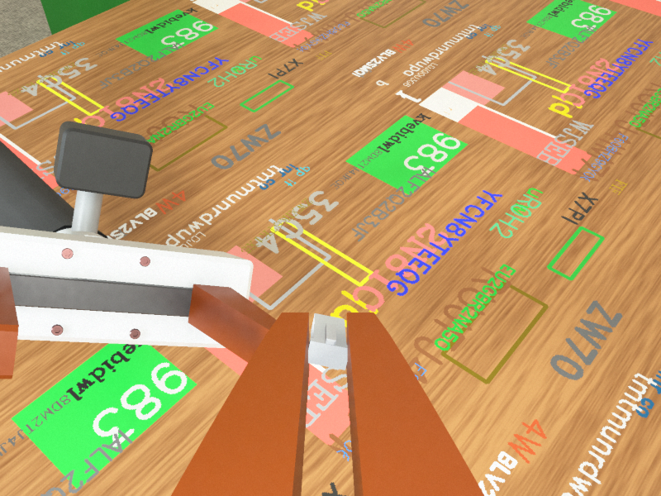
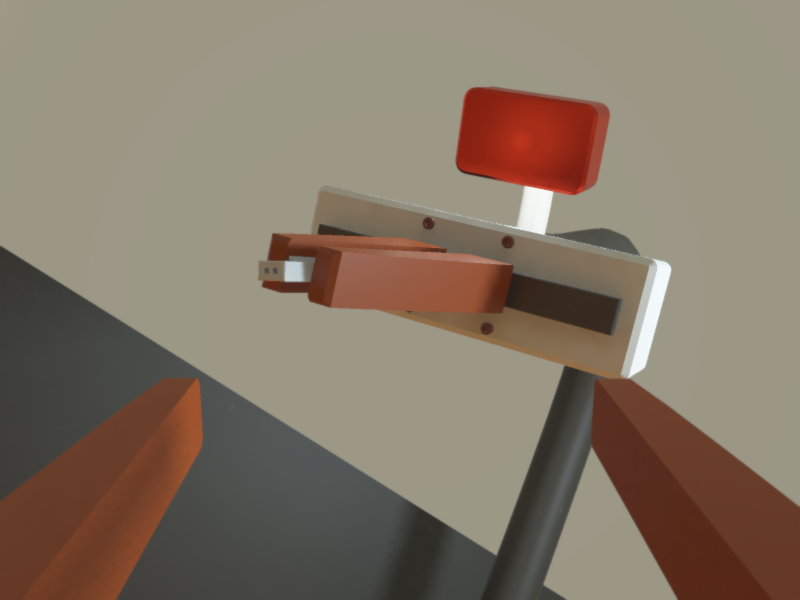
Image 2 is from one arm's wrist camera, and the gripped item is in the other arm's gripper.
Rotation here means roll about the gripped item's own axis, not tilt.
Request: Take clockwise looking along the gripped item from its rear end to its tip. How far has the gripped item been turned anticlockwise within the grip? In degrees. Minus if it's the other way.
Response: -12

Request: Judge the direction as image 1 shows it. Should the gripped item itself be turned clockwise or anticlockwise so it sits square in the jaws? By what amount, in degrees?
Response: Anticlockwise, 12°
